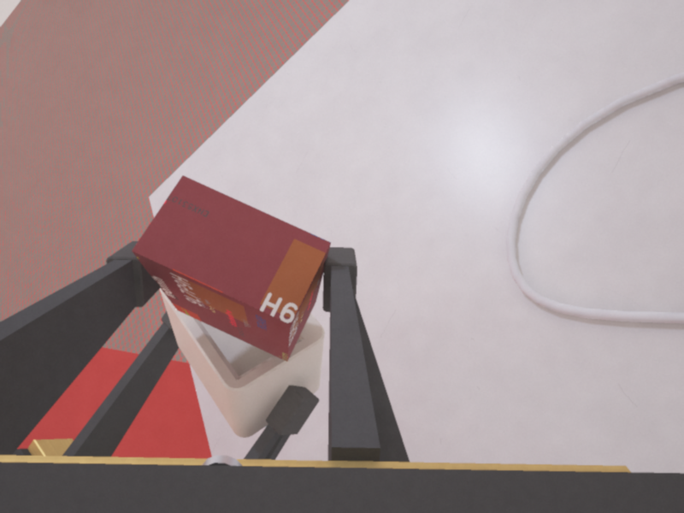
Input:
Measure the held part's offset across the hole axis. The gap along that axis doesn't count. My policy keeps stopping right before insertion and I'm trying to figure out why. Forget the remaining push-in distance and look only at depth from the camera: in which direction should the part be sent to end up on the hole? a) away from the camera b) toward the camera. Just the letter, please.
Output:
a

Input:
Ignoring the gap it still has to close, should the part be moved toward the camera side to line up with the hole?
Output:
No

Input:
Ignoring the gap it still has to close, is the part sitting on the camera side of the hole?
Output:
Yes

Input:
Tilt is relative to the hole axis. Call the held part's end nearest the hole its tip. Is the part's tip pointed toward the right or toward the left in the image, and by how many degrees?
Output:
Toward the right, 2.1°

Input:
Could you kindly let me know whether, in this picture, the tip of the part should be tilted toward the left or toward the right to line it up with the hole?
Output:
The tip should be tilted toward the left.

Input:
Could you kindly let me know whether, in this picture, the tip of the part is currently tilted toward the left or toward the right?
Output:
The tip is tilted toward the right.

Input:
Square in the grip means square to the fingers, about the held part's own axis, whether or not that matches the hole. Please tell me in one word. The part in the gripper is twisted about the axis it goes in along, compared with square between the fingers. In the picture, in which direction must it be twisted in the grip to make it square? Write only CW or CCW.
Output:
CCW

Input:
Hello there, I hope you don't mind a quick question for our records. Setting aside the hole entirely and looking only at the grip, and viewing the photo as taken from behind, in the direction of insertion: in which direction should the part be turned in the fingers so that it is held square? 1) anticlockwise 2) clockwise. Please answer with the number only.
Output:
1

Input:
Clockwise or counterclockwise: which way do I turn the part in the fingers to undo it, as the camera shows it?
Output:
counterclockwise

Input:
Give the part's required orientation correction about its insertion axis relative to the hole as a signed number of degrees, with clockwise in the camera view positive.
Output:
30.0°

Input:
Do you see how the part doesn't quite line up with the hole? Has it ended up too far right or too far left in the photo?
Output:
It's ended up too far right.

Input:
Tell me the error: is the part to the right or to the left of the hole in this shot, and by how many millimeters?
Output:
To the right, 4.7 millimeters

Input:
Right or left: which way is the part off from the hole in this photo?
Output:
It's off to the right.

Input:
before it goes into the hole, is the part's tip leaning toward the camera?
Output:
no

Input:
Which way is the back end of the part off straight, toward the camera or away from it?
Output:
Toward the camera, by 20.6°.

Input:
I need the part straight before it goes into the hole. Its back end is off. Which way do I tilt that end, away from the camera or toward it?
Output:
Away from the camera.
